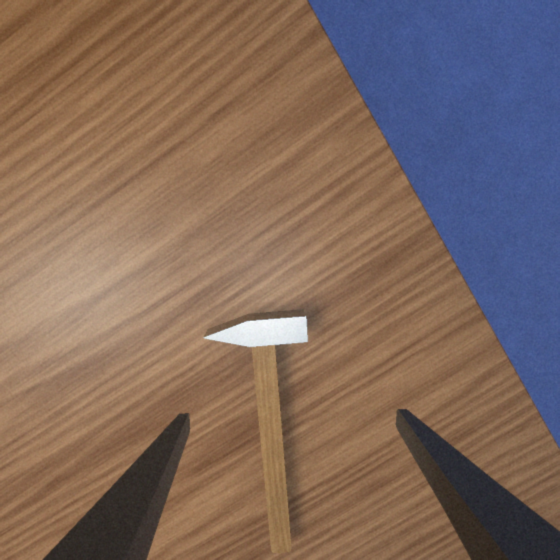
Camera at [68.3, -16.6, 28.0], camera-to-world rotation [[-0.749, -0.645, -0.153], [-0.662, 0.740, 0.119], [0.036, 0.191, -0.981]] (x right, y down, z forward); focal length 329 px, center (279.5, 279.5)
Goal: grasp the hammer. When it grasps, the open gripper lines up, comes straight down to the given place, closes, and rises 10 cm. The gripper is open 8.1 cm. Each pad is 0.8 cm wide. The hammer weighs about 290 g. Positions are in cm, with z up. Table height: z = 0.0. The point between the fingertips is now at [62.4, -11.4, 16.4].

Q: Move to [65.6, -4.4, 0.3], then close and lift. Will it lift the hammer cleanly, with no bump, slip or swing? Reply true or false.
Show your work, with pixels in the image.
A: Open fingertips: [153, 343] and [245, 342]
Their height above the table: 0.3 cm
Way in: a finger hits the hammer at [248, 346].
Answer: false
